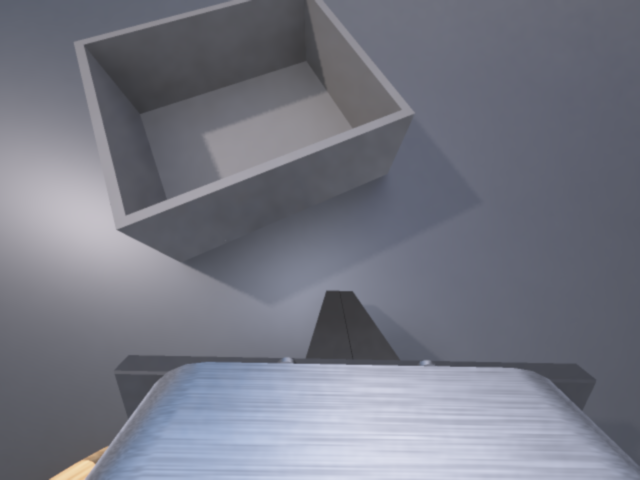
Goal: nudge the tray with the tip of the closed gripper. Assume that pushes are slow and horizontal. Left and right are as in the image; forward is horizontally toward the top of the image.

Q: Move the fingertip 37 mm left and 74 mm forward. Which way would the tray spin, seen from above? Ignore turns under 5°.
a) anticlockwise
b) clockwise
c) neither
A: c
